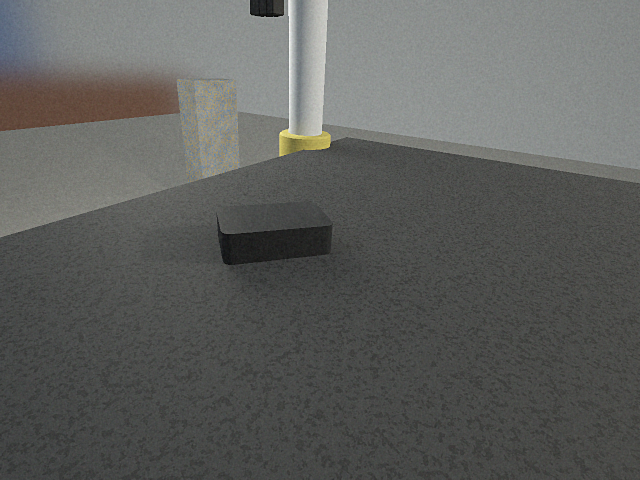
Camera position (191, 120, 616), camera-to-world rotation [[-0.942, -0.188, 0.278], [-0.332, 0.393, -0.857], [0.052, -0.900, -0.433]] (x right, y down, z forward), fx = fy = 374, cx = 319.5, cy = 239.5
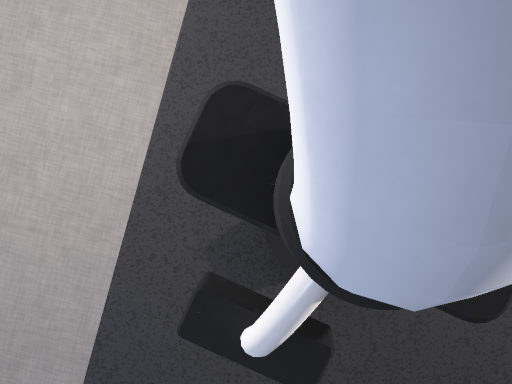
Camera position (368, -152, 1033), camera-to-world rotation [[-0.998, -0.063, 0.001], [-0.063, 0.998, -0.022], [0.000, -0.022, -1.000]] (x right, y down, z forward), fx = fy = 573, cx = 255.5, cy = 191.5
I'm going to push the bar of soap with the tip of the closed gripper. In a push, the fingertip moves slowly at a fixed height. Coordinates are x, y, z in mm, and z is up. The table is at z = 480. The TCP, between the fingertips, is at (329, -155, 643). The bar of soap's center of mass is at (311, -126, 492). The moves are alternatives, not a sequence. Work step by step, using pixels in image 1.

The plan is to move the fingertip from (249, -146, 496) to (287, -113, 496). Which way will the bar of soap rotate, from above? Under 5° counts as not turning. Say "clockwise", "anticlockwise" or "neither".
Center of mass: (273, 230)
Path: (354, 231) to (294, 238)
Looking along the push, its line passes 26 mm left of the center of mass.
Pushing on the left turns it clockwise.
Answer: clockwise

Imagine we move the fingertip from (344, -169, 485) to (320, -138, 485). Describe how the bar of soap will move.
Center of mass: (273, 230)
Path: (260, 213) to (269, 230)
Looking along the push, its line passes 1 mm right of the center of mass.
That leaves almost no lever to turn it.
Answer: It slides along with almost no turn.

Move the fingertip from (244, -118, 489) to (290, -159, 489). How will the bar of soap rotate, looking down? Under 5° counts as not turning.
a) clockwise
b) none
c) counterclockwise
Center of mass: (273, 230)
Path: (350, 255) to (312, 224)
Looking along the push, its line passes 38 mm right of the center of mass.
Pushing on the right turns it counterclockwise.
Answer: c

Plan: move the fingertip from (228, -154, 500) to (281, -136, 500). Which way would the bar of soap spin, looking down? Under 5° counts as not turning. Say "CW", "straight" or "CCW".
Center of mass: (273, 230)
Path: (382, 226) to (312, 223)
The line of the push goes through the center of mass.
That leaves almost no lever to turn it.
Answer: straight
